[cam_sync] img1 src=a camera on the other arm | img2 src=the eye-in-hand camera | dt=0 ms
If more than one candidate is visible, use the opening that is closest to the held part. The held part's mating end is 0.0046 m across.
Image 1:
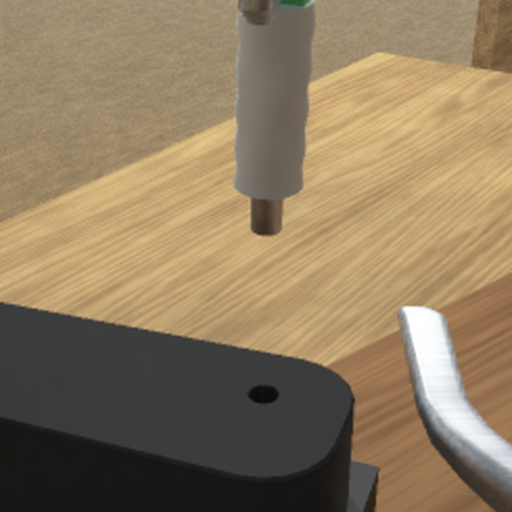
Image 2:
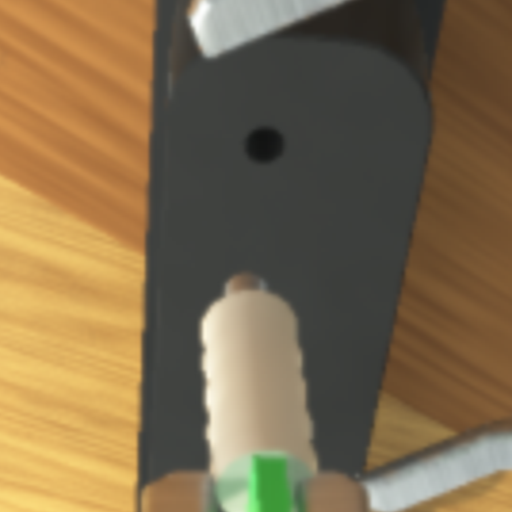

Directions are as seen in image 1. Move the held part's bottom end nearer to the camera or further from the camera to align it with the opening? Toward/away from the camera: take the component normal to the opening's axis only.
Nearer

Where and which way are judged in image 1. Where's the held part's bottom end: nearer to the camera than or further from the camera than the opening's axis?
Further

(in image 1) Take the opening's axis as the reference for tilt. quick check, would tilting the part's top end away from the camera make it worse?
no

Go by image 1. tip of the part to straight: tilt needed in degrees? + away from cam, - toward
-4.4°

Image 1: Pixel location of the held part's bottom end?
(266, 228)

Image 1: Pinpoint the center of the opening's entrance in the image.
(263, 394)

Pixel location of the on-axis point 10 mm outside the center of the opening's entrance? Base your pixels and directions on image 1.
(263, 342)

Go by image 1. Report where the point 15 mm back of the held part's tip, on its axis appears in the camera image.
(270, 131)

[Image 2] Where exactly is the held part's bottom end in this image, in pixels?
(245, 290)

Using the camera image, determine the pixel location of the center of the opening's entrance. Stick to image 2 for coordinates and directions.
(265, 145)

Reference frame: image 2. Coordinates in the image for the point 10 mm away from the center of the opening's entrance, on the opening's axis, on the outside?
(265, 193)

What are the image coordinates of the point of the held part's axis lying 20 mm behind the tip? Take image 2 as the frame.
(257, 405)

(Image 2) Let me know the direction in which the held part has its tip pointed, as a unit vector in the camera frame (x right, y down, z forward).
[-0.06, -0.70, 0.71]

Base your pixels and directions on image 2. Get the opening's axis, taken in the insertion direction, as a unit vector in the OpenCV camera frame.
[0.00, -0.74, 0.67]

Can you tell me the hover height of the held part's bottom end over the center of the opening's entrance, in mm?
28.3

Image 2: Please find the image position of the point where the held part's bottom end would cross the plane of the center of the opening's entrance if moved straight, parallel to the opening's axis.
(246, 146)

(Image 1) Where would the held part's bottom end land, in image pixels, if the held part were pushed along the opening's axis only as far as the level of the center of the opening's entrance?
(266, 386)
